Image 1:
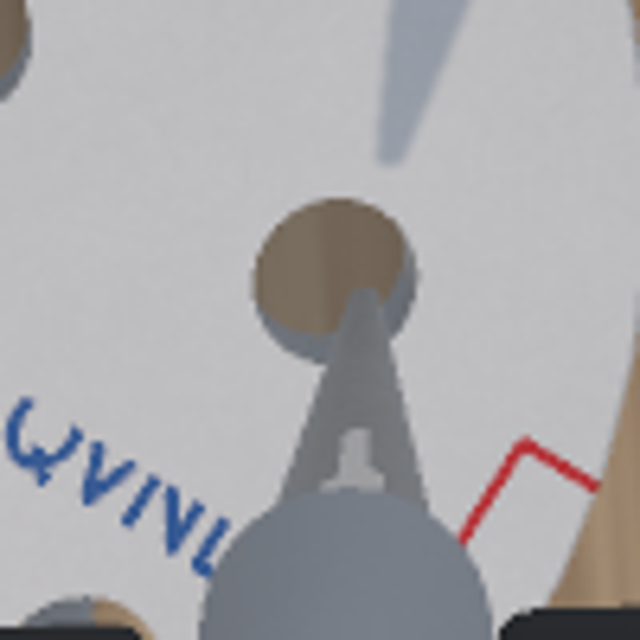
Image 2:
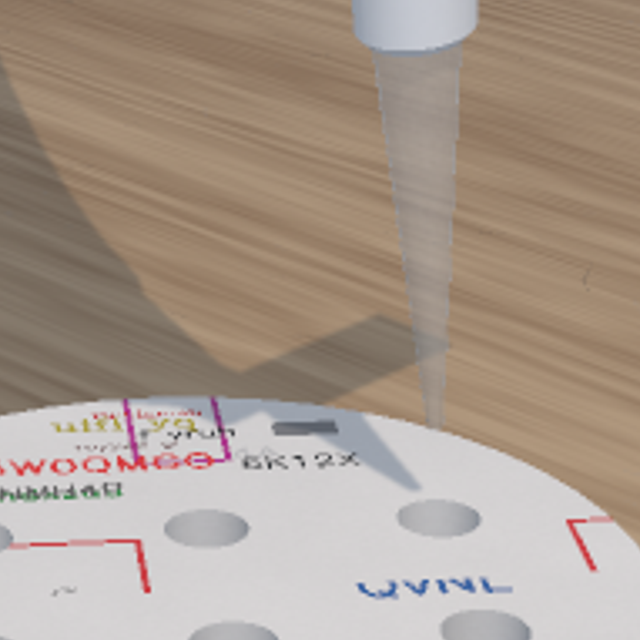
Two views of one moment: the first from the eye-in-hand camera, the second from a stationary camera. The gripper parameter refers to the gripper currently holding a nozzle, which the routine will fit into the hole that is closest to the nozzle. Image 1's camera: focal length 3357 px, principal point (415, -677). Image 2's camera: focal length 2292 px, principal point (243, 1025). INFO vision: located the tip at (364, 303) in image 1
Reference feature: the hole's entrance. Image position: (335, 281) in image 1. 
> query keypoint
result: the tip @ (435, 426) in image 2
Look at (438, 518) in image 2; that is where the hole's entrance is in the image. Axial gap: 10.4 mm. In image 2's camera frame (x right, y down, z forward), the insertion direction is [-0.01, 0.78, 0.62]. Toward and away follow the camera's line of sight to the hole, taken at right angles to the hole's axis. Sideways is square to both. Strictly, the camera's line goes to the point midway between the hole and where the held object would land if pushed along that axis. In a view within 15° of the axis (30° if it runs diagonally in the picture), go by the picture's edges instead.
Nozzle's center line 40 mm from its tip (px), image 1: (348, 589)
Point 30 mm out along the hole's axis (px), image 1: (413, 458)
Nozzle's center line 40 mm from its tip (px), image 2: (417, 71)
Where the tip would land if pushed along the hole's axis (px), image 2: (429, 512)
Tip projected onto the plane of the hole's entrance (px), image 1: (340, 250)
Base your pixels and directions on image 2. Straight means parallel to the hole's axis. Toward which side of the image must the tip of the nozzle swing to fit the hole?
Left
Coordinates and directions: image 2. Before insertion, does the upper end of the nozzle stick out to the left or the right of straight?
left
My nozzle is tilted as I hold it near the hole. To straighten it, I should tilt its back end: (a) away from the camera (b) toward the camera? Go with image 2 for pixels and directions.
a
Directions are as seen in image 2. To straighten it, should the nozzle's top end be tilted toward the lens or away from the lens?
Away from the lens, 7 degrees.
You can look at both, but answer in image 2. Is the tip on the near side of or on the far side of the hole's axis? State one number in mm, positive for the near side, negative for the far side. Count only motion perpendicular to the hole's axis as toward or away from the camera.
-1.5
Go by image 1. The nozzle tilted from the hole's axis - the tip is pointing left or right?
Right
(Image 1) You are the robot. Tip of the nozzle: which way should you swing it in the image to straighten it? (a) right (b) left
b
